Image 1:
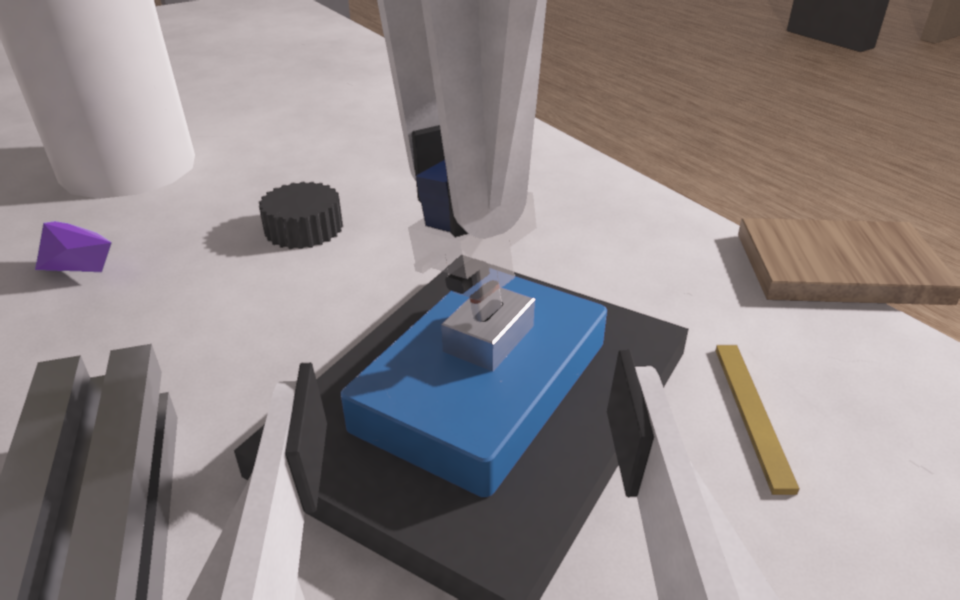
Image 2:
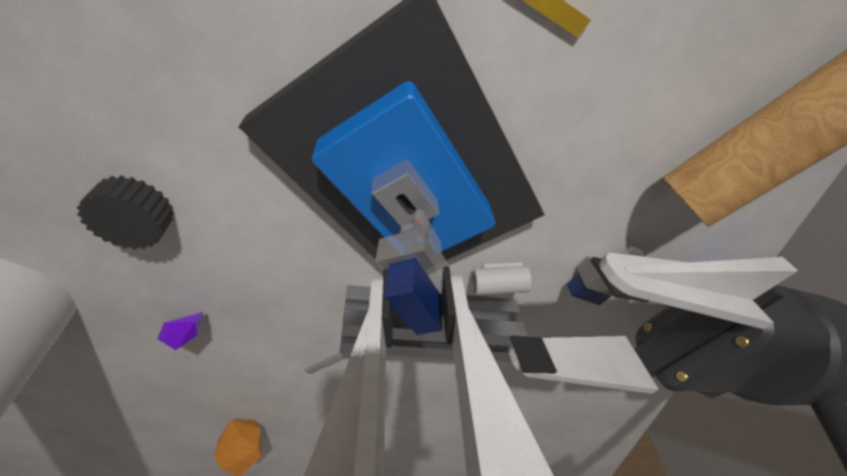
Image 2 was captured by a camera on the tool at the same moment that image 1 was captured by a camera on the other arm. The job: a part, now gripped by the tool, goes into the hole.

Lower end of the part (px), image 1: (487, 312)
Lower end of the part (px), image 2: (422, 218)
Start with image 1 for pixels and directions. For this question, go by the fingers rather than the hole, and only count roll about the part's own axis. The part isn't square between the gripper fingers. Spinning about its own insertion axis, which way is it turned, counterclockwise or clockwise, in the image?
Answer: counterclockwise
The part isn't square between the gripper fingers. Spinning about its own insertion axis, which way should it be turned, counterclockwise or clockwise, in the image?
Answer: clockwise
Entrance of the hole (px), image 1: (489, 310)
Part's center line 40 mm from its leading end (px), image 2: (415, 302)
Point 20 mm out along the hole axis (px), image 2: (408, 237)
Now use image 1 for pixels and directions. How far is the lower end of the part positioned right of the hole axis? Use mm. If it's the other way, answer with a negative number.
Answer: 0
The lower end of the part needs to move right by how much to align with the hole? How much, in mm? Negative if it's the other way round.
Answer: 0
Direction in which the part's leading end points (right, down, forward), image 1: [0.14, 0.84, 0.53]
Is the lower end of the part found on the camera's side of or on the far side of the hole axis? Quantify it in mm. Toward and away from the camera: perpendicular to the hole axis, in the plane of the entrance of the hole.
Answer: Camera's side, 7 mm
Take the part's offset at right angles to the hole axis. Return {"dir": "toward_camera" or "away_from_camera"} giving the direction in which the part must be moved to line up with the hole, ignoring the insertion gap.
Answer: {"dir": "away_from_camera"}
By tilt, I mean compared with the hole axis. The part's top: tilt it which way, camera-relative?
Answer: Toward the camera.
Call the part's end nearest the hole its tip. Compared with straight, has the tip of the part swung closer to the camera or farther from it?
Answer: closer
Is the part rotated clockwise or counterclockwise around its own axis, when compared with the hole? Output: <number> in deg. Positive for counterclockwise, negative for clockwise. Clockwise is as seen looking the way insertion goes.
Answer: -8
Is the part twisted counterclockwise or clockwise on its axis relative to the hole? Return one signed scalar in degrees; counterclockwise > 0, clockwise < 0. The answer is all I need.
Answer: -8
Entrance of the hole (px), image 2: (406, 204)
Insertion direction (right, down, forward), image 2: [-0.07, -0.68, 0.73]
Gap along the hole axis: 5 mm
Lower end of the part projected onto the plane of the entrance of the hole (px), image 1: (487, 326)
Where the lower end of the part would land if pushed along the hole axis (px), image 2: (421, 210)
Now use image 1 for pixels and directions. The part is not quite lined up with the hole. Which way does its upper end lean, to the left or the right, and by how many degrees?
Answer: To the left, 8°
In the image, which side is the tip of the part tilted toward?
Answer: Right
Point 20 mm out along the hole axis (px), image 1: (489, 252)
